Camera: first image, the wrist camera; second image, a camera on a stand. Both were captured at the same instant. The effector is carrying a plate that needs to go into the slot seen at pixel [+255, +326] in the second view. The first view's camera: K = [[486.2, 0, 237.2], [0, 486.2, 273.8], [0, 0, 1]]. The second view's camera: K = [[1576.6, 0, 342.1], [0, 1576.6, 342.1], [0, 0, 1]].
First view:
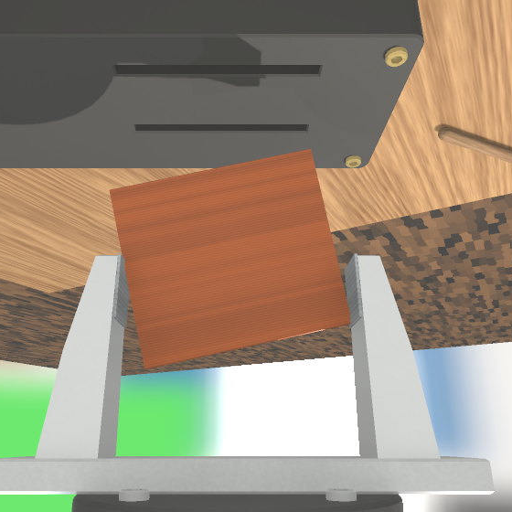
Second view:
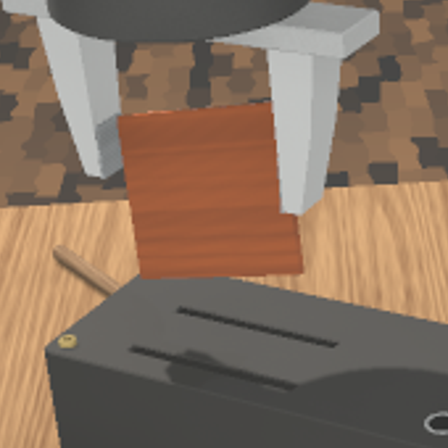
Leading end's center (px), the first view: [211, 170]
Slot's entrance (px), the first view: [220, 128]
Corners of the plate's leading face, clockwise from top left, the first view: [109, 189], [310, 148], [309, 151], [111, 192]
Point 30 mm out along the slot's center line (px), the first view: [219, 225]
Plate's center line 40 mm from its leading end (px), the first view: [247, 337]
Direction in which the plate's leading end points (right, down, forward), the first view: [-0.21, -0.97, 0.09]
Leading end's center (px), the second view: [220, 276]
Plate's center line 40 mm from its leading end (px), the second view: [197, 116]
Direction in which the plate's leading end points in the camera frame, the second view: [0.12, 0.97, 0.21]
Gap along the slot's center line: 23.3 mm
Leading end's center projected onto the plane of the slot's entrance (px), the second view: [228, 356]
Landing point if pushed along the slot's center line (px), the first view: [212, 89]
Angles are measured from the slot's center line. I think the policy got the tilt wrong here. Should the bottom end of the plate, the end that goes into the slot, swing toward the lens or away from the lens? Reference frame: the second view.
away
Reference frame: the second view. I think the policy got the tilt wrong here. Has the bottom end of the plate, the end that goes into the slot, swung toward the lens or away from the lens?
toward
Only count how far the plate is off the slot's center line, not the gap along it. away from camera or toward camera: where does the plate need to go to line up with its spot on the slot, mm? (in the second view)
away from camera, 14.3 mm
